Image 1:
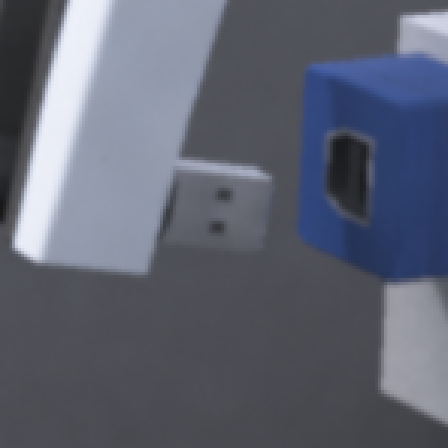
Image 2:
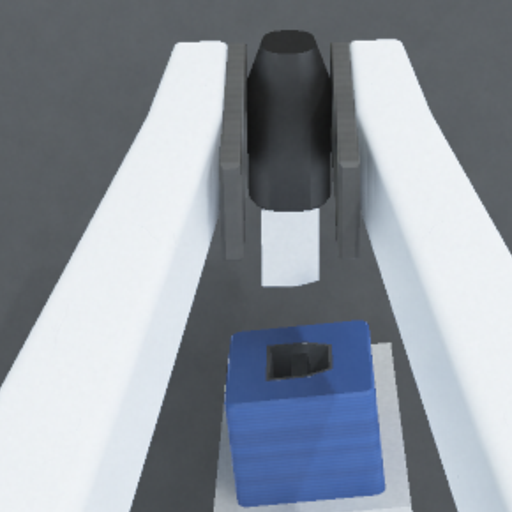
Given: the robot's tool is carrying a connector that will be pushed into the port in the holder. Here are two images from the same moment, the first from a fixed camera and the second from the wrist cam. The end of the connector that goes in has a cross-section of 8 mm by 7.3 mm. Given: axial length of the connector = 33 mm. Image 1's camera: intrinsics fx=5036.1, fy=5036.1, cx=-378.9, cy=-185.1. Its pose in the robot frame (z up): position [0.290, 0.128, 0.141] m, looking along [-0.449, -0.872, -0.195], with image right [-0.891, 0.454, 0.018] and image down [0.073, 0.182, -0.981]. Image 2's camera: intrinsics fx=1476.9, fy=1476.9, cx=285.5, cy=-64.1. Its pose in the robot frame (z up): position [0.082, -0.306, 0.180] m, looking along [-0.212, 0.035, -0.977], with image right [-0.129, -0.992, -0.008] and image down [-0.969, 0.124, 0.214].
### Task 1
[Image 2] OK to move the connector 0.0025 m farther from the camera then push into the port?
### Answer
No. That move goes the wrong way. Swing the connector's rear end 5° left and 11° farther from the camera, pivoting on its tip. Move the connector 0.0025 m closer to the camera. Then slide it straight in.
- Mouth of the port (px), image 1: (348, 173)
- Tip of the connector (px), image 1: (252, 207)
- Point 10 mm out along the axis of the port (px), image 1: (268, 183)
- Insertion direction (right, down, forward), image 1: [0.90, -0.07, 0.43]
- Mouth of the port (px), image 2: (299, 360)
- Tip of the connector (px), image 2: (290, 269)
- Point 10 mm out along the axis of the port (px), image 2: (291, 289)
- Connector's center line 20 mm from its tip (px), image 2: (289, 136)
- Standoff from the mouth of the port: 0.0117 m
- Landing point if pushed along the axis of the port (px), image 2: (300, 350)
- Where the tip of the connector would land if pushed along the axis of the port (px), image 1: (346, 196)

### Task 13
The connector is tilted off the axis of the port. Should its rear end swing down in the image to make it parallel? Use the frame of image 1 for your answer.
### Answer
Yes
